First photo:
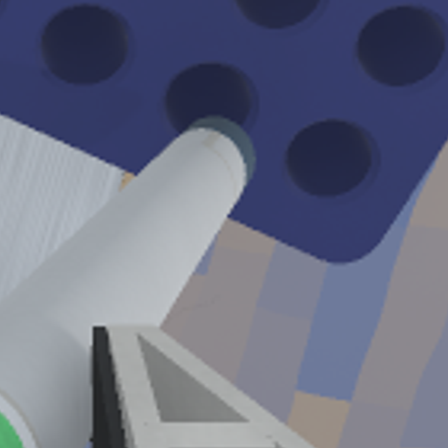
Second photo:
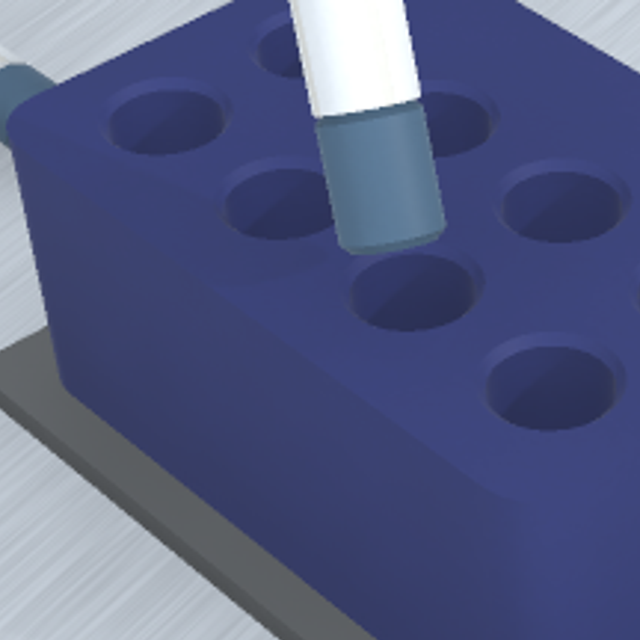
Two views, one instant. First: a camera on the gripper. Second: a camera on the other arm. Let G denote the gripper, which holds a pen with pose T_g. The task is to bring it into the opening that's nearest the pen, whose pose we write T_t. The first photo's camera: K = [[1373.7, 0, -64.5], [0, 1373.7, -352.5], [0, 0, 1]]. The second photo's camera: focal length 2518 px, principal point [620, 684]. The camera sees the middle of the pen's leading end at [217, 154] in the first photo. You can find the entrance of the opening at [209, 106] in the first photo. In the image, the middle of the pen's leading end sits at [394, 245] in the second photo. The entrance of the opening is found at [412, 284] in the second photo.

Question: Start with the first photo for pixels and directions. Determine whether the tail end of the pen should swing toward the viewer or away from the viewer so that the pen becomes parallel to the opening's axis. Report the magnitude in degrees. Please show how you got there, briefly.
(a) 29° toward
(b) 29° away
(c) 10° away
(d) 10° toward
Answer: Leading end at [217, 154]
50 mm back along its center line: [161, 223]
If it were straight, that would be at [308, 422]
The difference has a component of 186.8 px toward the viewer
At about 7.8 px/mm, that's 186.8 / 7.8 = 23.9 mm
Its tail end leans asin(23.9 / 50) = 29° that way, so its leading end points away from the viewer
Answer: b
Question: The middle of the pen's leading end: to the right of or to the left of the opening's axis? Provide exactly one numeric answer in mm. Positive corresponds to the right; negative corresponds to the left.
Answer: -1.1
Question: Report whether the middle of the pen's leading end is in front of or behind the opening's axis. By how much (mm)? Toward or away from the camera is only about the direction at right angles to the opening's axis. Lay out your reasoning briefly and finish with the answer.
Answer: The first photo: leading end at [217, 154], opening at [209, 106]
The second photo: leading end at [394, 245], opening at [412, 284]
Let g be the gap along the axis, d the offset away from the first photo's camera, and s the offset to the right in the first photo
s ≈ -1.1 mm
In the first photo it looks 6.6 mm out along the axis: 0.55 g + 0.84 d = 6.6
In the second photo it looks 4.0 mm out along the axis: 0.79 g - 0.61 d - 0.06 s = 4.0
Solving: g = 7.3 mm, d = 3.1 mm
Answer: 3.1 mm behind
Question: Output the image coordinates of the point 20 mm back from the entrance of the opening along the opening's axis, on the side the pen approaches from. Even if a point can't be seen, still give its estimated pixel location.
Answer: [237, 188]
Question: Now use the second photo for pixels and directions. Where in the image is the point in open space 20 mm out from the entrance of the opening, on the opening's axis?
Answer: [399, 120]
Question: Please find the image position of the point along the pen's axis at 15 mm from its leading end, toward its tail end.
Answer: [364, 94]
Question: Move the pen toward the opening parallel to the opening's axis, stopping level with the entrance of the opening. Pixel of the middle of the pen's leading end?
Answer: [399, 303]
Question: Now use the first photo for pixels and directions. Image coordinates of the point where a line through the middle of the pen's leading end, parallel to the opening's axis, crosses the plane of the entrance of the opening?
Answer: [208, 126]
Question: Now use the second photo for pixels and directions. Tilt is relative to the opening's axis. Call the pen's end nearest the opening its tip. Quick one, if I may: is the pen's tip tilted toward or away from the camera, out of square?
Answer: Toward
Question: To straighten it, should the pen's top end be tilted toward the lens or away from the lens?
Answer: Toward the lens, 30 degrees.
